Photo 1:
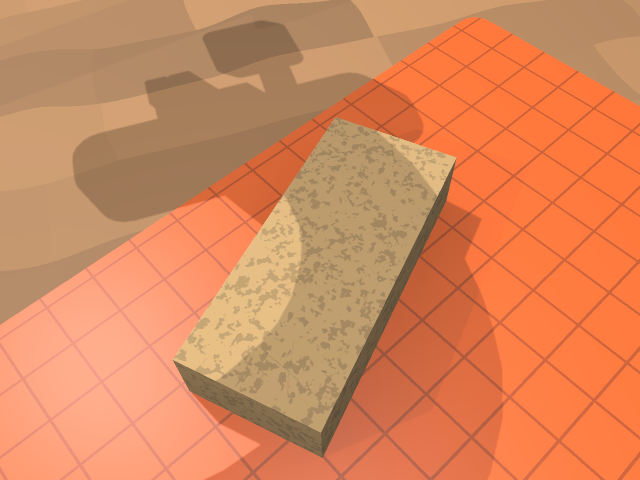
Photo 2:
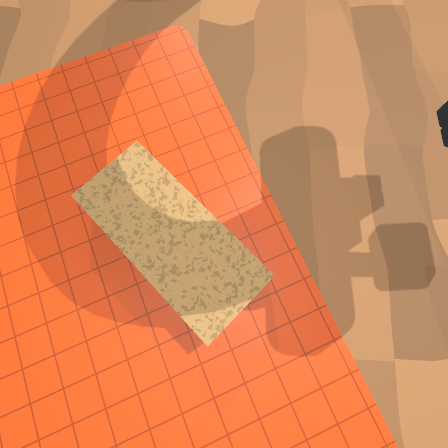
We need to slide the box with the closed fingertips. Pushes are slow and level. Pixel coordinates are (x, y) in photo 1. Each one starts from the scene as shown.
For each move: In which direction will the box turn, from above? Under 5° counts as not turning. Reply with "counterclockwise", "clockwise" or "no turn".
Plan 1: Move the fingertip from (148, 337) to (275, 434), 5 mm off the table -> counterclockwise
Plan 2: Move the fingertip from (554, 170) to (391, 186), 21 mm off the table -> counterclockwise
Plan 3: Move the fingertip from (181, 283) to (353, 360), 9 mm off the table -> counterclockwise
